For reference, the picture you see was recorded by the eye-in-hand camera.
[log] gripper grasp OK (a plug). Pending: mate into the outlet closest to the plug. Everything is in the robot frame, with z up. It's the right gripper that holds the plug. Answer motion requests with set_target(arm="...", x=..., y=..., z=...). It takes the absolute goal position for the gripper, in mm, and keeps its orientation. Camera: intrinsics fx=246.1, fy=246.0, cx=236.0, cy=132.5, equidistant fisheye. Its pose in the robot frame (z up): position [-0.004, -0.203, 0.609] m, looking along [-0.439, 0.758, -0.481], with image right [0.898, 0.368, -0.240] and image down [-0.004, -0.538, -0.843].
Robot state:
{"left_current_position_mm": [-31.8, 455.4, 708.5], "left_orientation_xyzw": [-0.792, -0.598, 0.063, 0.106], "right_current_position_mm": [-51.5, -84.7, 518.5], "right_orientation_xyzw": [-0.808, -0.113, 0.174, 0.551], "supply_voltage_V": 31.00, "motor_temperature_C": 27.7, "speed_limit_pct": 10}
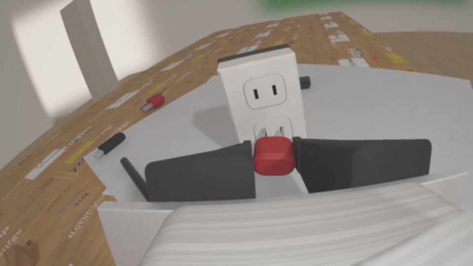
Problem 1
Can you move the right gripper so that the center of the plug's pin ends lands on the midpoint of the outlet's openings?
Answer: set_target(arm="right", x=-52.7, y=-81.9, z=515.0)
